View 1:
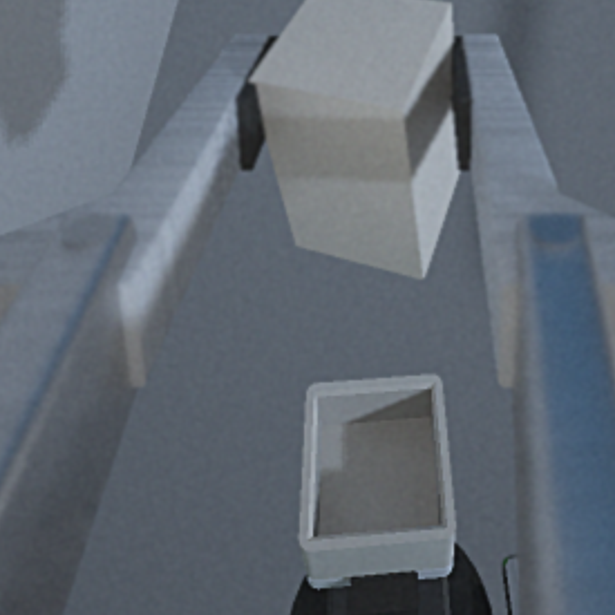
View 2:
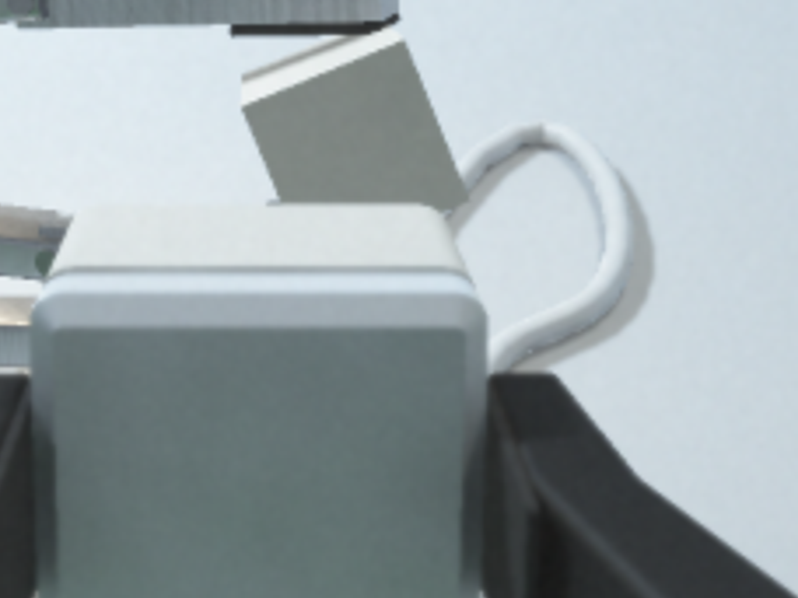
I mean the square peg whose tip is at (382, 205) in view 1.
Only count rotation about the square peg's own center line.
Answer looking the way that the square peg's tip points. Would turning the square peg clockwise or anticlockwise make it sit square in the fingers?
anticlockwise

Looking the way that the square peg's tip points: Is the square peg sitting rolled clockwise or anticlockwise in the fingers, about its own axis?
clockwise
